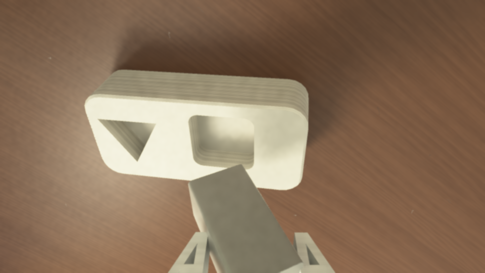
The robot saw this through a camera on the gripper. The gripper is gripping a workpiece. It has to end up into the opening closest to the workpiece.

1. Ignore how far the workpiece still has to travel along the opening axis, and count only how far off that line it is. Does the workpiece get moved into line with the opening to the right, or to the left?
left
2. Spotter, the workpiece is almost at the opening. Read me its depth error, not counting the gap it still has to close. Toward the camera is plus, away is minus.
-8 mm
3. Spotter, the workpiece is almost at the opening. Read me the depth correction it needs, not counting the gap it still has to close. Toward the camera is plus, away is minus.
+8 mm
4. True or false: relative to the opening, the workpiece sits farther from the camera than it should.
True
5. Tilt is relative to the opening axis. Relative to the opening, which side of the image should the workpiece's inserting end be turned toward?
Right
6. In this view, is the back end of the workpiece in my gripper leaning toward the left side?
No
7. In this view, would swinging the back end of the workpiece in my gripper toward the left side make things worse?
No
